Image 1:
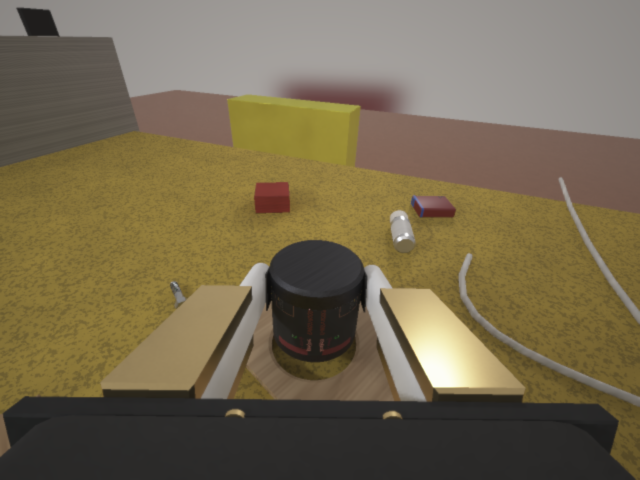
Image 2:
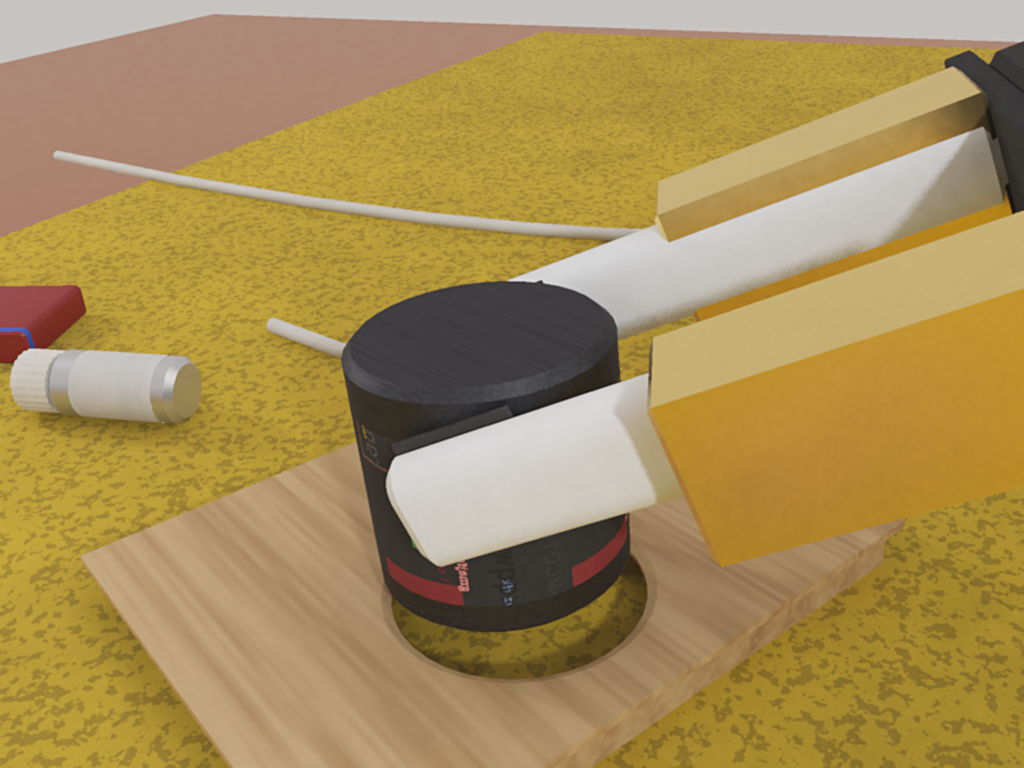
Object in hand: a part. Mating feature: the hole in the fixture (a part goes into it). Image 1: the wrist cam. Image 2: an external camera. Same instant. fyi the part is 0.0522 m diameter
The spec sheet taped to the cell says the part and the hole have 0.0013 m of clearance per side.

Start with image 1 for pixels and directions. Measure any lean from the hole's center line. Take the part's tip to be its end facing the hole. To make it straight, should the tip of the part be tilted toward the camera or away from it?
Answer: The tip should be tilted 3° away from the camera.
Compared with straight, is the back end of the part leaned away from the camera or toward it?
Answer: Away from the camera
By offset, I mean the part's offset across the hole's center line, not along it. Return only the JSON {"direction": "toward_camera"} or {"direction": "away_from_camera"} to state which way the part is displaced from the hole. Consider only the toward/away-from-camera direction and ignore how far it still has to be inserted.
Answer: {"direction": "away_from_camera"}
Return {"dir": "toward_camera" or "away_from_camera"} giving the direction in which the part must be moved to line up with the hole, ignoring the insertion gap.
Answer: {"dir": "toward_camera"}
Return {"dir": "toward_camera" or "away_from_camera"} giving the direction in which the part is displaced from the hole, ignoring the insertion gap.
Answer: {"dir": "away_from_camera"}
